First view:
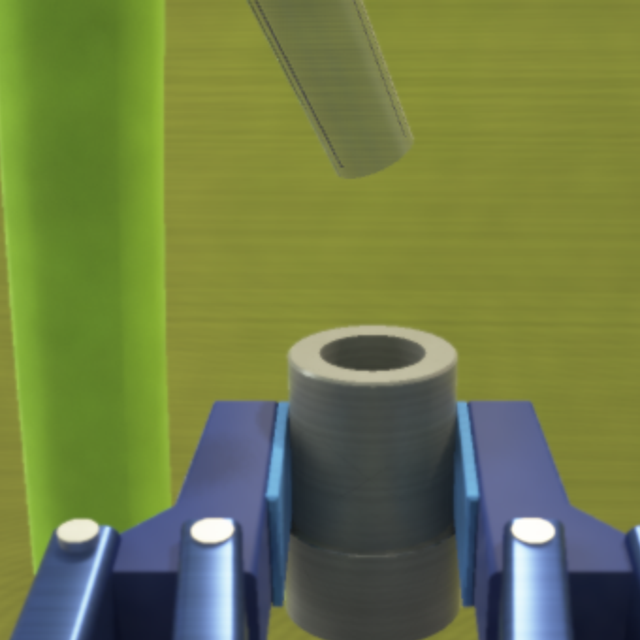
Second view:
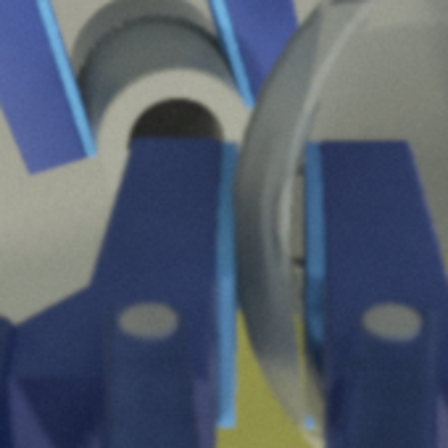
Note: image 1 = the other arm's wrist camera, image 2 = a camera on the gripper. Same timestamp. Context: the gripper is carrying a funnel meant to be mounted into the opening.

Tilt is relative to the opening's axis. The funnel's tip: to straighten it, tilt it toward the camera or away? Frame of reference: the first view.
Toward, by 13°.

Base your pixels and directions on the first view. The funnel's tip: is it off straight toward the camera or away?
Away, by 13°.

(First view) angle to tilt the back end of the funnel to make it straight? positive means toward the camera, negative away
-13°

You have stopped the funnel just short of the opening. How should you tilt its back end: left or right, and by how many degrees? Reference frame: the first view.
Right, 23°
